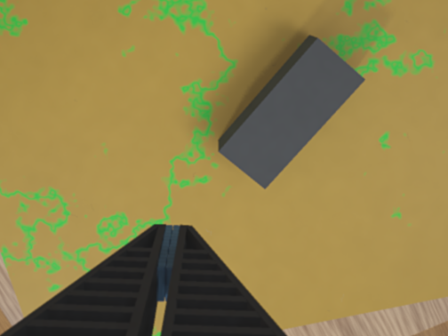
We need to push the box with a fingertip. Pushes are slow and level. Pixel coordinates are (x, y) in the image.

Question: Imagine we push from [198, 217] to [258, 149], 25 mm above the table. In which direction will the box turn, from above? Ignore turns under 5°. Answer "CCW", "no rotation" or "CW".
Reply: no rotation
